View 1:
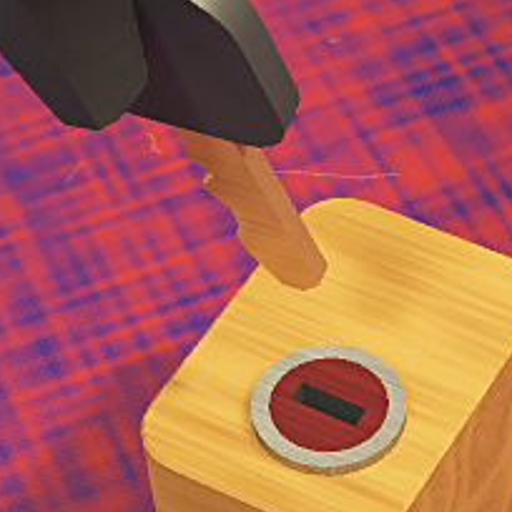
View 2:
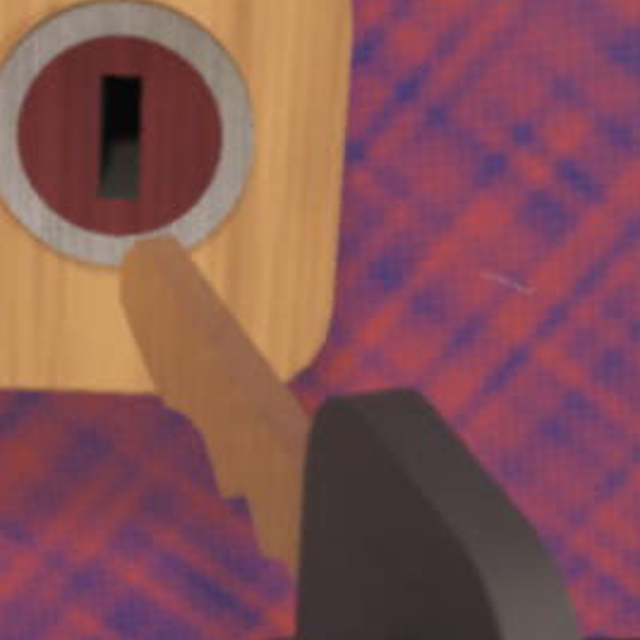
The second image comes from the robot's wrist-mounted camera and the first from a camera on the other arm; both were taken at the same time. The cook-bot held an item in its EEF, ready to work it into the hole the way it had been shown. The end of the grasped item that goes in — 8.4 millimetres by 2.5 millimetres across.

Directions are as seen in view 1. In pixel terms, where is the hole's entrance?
[328, 404]
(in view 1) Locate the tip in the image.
[298, 278]
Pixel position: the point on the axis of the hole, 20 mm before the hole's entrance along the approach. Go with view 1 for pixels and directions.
[322, 289]
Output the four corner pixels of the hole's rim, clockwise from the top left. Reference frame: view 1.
[303, 382], [366, 409], [354, 426], [290, 399]
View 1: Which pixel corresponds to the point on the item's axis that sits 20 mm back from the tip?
[239, 183]
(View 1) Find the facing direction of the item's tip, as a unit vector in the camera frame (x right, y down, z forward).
[0.27, 0.29, 0.92]
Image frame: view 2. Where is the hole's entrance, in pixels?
[119, 137]
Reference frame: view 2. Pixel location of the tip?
[138, 278]
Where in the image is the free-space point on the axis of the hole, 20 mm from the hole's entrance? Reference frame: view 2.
[112, 233]
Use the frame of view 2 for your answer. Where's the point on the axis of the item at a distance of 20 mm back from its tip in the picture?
[247, 436]
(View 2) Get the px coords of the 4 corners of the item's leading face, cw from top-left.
[119, 262], [157, 257], [157, 294], [119, 299]
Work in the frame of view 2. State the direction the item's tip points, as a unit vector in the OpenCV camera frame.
[-0.32, -0.56, 0.77]
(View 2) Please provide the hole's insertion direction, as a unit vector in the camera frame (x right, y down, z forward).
[0.00, -0.48, 0.88]
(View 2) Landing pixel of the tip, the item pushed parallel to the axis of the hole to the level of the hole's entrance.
[143, 165]
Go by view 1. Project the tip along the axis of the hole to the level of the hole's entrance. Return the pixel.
[307, 408]
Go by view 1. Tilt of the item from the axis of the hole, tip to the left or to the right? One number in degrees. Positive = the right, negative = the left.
15
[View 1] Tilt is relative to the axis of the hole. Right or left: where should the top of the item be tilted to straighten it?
right
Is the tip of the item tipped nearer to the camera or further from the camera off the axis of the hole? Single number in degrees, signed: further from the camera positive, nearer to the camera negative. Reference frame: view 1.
13
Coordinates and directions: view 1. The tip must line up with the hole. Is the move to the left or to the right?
right
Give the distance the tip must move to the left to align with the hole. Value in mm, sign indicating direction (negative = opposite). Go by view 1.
-2.6
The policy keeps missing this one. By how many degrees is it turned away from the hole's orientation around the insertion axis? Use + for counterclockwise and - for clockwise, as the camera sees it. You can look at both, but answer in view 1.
2°
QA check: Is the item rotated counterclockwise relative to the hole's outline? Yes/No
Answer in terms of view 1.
Yes
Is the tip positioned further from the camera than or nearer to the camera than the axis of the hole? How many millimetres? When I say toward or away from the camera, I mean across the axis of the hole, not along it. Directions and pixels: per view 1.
0.4 mm nearer
